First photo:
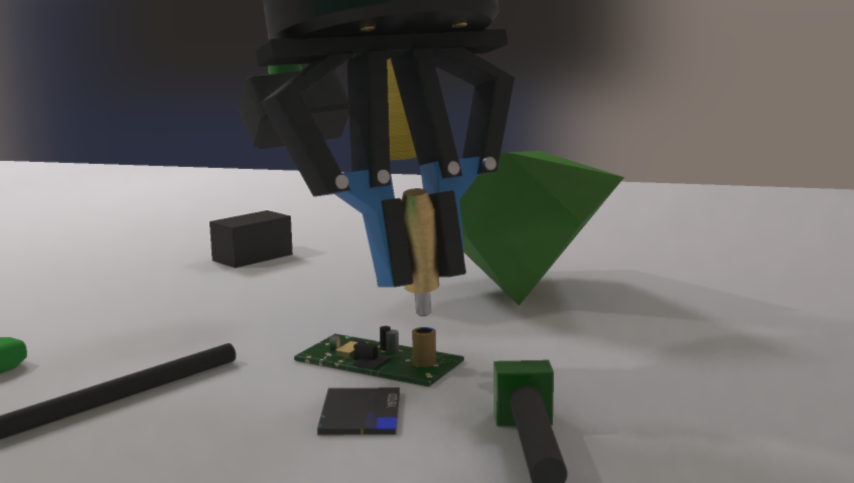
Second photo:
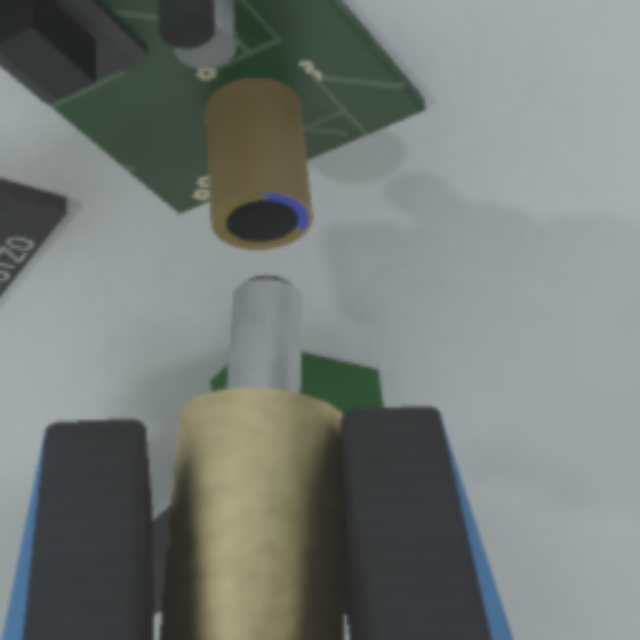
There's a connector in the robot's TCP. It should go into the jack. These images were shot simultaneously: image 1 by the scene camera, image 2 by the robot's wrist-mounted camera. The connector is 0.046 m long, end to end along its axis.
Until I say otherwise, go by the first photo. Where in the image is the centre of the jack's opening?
(423, 330)

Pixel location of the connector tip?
(423, 314)

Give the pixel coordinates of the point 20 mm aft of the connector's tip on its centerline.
(420, 262)

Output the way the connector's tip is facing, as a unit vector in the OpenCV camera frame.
[0.06, 0.93, 0.37]

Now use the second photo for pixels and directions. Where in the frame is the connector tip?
(268, 286)

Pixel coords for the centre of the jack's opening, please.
(262, 221)

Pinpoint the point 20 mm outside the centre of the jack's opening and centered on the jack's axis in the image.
(280, 452)

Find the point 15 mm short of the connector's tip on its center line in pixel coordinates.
(259, 476)

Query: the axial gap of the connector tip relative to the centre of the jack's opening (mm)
6

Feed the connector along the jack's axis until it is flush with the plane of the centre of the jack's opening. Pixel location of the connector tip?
(262, 221)

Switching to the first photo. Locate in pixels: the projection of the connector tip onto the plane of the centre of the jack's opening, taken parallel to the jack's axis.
(424, 330)

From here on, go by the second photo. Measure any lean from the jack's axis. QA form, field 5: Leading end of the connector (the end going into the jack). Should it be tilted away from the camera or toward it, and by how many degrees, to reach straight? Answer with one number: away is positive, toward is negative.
5°

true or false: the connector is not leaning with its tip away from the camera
true

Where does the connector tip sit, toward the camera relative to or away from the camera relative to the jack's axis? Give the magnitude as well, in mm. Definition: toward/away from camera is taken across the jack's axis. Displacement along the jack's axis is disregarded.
0 mm

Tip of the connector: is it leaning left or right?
Right.
